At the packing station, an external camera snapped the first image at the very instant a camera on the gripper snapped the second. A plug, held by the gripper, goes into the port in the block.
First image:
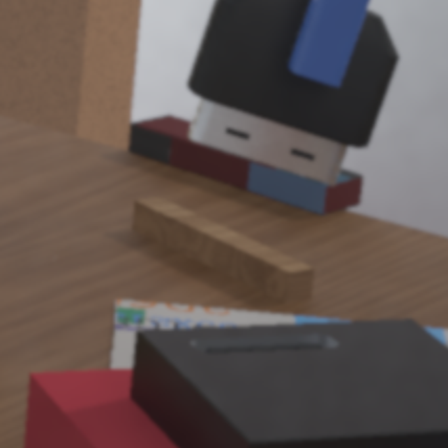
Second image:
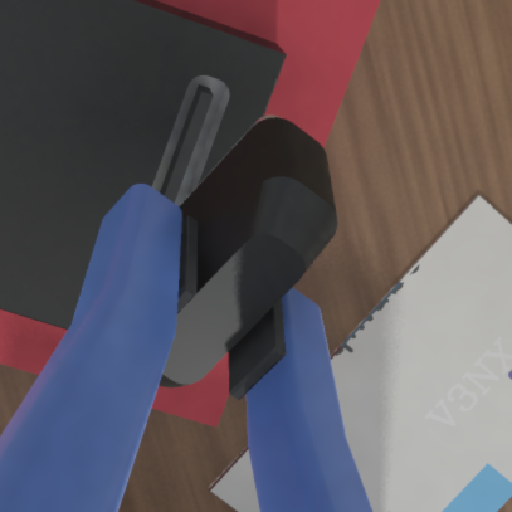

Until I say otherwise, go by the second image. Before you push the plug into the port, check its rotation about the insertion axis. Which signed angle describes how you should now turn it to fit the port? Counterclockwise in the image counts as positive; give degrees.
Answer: +19°

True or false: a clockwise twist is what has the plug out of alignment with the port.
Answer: True

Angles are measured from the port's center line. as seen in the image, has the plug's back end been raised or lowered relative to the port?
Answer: it's been lowered.

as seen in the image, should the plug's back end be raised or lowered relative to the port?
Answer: it should be raised.

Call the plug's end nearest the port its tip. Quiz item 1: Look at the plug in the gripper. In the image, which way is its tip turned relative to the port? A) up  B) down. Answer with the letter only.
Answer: A

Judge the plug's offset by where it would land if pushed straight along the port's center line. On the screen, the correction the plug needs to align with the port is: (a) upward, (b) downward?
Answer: (b) downward

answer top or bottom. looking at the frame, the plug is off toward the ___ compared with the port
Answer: top

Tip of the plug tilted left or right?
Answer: Right

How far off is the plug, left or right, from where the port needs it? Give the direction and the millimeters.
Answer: 3.5 mm right

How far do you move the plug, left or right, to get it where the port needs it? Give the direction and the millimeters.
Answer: 3.5 mm left

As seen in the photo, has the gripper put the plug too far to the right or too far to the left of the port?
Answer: It has put it too far to the right.
